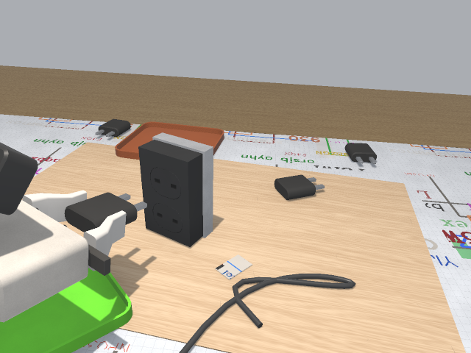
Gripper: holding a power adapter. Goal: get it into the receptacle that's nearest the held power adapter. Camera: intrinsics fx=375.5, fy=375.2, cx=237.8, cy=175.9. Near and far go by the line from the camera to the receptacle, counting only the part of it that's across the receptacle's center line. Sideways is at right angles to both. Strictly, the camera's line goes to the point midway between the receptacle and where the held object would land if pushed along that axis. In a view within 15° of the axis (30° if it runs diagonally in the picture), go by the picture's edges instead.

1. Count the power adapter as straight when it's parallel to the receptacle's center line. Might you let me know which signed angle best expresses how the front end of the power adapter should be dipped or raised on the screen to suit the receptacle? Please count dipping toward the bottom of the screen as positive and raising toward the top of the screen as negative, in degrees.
-7°
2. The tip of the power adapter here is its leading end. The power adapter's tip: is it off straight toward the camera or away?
Away, by 4°.
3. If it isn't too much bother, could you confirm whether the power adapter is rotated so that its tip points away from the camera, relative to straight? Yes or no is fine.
Yes
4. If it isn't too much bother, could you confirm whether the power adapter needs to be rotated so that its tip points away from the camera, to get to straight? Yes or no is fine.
No
